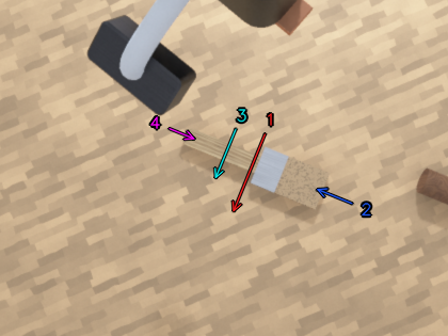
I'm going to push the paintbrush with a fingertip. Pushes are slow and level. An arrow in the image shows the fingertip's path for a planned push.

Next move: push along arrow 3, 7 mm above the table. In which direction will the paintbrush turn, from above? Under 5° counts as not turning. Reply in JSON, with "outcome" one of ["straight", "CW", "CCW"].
{"outcome": "CCW"}
